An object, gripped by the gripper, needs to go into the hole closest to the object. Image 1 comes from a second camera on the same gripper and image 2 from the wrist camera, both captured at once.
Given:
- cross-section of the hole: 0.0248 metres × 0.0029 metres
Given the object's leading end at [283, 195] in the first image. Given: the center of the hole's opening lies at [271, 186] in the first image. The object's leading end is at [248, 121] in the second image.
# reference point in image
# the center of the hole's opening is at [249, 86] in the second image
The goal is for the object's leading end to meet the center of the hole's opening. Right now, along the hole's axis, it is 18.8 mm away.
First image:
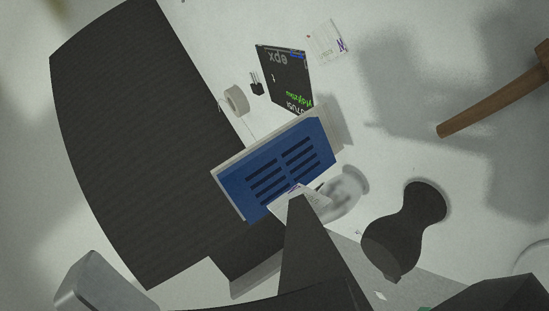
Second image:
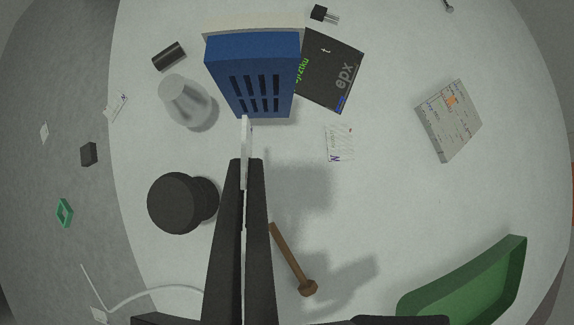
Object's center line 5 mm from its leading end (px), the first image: [287, 198]
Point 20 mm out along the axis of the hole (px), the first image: [284, 195]
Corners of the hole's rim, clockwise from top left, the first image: [255, 195], [285, 174], [286, 177], [257, 198]
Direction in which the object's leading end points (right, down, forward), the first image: [-0.37, -0.15, 0.91]
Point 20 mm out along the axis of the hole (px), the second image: [248, 124]
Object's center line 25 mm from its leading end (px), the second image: [246, 173]
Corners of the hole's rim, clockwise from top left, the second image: [242, 75], [249, 75], [254, 96], [249, 96]
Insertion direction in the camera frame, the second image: [-0.01, -1.00, 0.08]
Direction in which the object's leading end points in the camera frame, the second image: [0.00, -1.00, 0.07]
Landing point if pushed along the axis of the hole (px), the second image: [249, 86]
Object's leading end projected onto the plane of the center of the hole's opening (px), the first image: [271, 186]
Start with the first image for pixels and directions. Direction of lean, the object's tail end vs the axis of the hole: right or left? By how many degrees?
Right, 1 deg
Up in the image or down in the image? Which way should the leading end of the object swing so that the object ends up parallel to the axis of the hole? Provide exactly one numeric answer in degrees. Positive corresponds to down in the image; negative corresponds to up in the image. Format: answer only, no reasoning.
0
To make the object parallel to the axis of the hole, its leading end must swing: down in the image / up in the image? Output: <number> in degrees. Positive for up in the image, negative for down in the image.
0
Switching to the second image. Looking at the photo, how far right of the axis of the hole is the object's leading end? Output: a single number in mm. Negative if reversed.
0
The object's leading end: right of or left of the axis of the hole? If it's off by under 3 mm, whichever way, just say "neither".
neither
